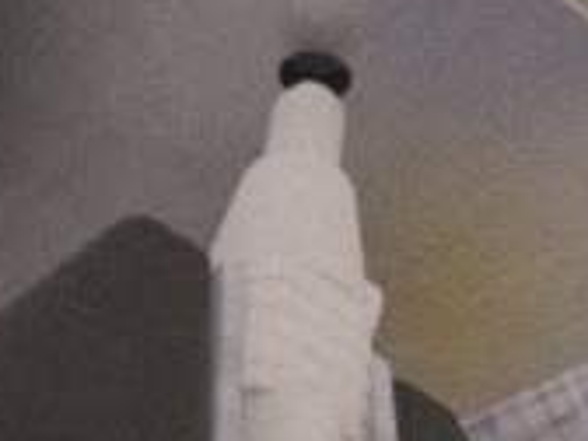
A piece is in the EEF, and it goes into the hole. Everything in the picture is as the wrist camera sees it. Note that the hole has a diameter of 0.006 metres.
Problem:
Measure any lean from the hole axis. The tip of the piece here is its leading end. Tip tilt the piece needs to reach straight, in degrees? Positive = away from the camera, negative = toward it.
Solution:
-15°
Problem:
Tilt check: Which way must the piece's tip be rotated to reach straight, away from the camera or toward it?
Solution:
The tip must be rotated 15° toward the camera.
